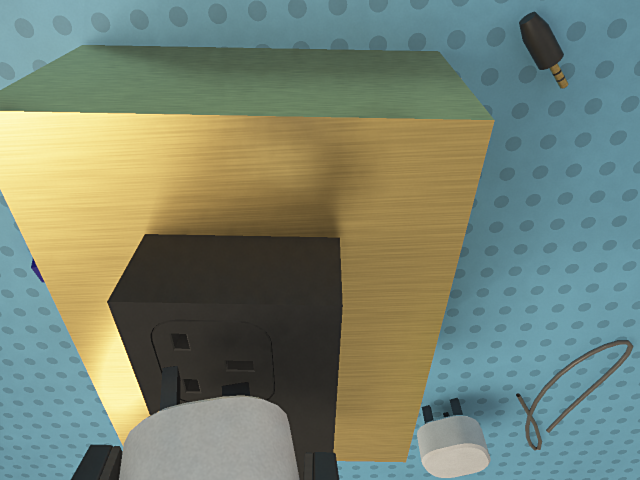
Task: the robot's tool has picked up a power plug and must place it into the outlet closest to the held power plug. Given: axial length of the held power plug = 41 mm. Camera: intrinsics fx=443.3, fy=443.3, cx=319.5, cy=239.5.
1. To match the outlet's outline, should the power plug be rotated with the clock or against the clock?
against
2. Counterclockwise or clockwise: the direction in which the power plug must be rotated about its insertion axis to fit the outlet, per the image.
counterclockwise
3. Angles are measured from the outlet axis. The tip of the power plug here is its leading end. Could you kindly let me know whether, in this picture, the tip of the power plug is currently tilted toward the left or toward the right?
The tip is tilted toward the left.
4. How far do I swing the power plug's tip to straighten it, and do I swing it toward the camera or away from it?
4°, toward the camera
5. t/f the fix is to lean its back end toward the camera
false
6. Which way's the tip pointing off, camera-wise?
Away from the camera.
